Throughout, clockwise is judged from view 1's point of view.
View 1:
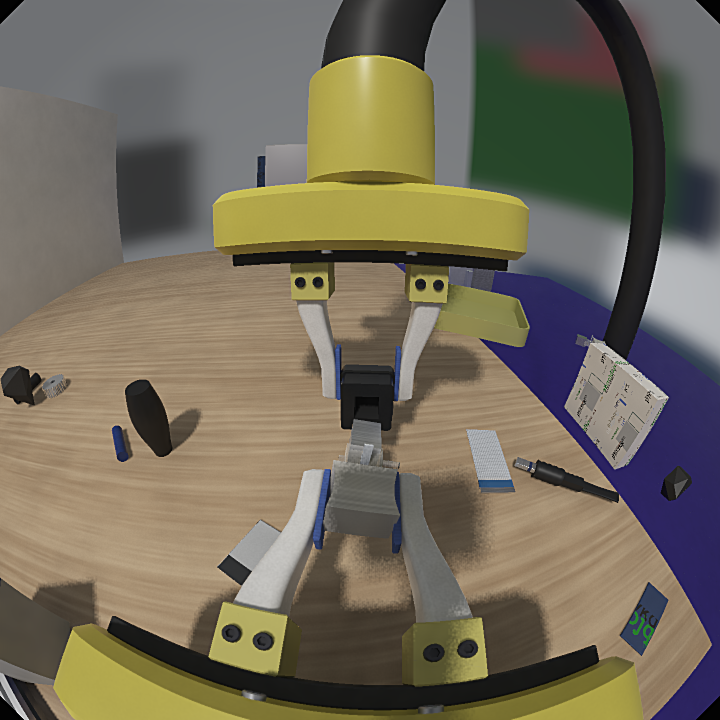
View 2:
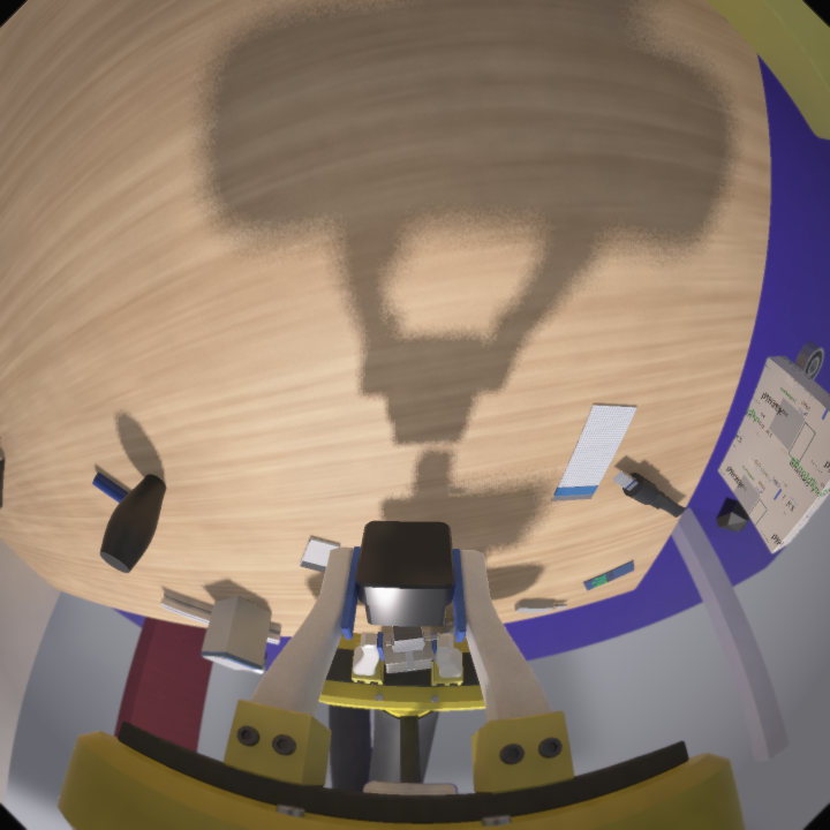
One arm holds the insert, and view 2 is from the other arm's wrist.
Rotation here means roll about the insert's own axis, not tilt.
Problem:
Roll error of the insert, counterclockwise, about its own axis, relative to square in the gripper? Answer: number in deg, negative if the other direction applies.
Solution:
-9

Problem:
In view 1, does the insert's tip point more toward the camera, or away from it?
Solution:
Away

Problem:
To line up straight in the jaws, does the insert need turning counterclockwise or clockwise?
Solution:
Counterclockwise

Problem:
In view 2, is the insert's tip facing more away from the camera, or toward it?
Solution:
Toward
